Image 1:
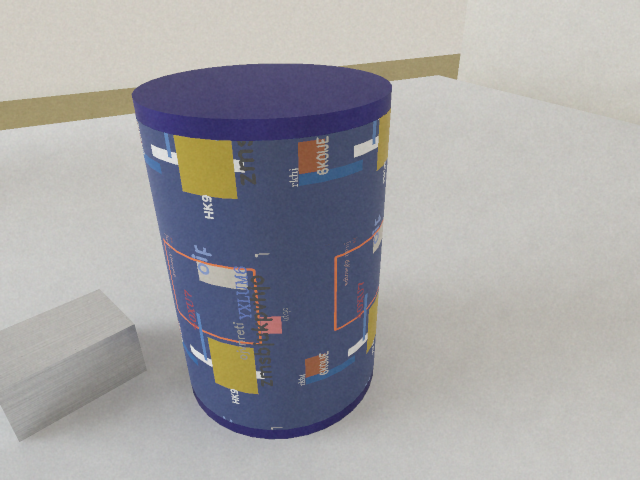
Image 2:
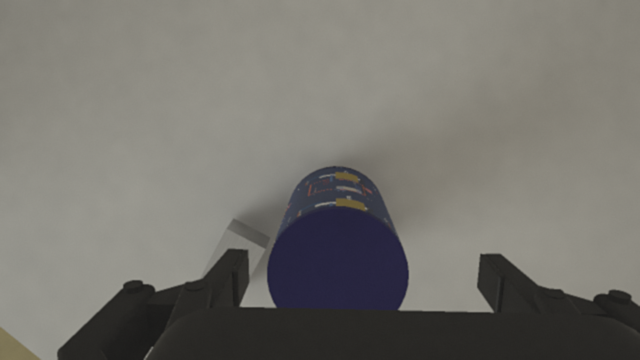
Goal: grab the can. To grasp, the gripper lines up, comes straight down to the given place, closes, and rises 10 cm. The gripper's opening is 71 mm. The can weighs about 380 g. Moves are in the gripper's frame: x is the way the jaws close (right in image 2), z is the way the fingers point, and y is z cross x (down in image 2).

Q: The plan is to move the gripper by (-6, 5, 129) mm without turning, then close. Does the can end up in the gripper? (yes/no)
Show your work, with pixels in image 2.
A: Open fingertips: (280, 183) and (398, 185)
Their height above the table: 64 mm
Way in: clear.
The fingers overlap it by 46 mm from their tips.
They only catch its edge, so the first finger pushes it aside.
Answer: no
